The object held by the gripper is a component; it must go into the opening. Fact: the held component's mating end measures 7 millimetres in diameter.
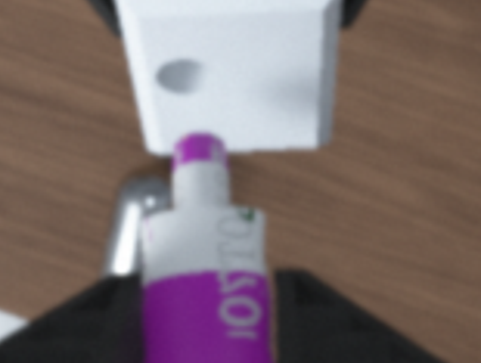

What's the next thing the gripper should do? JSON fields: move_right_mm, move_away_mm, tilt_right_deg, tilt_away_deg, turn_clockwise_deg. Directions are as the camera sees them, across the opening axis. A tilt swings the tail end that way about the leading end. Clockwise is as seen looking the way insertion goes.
{"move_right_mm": -2.1, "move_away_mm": -1.4, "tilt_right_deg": -2, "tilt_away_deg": 0, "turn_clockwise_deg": 0}
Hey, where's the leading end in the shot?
(199, 145)
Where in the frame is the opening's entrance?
(184, 77)
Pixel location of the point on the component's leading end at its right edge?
(225, 144)
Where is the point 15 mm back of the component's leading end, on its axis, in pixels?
(203, 248)
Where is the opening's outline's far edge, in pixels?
(184, 94)
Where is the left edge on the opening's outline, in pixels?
(155, 77)
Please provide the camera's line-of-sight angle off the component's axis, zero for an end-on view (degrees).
56
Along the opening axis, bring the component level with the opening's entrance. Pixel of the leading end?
(199, 83)
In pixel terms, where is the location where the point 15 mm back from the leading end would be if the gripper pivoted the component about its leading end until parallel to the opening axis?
(199, 248)
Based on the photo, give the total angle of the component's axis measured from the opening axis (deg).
2
